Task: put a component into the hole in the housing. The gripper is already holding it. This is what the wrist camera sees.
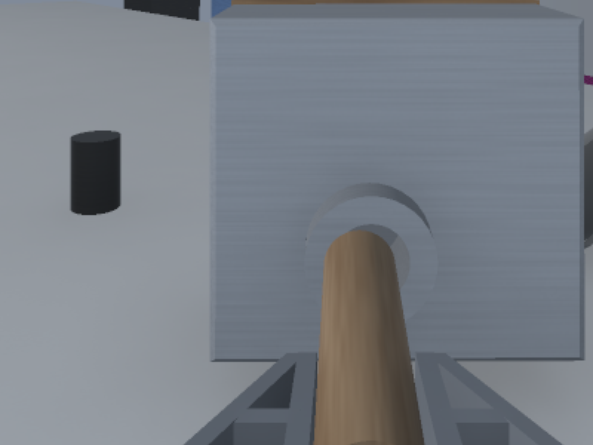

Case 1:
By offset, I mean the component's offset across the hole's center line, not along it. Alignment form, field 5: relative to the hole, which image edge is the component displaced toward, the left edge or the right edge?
Left edge
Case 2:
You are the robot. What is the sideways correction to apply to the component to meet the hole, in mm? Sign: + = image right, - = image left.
+2.1 mm
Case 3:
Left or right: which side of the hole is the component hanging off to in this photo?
left
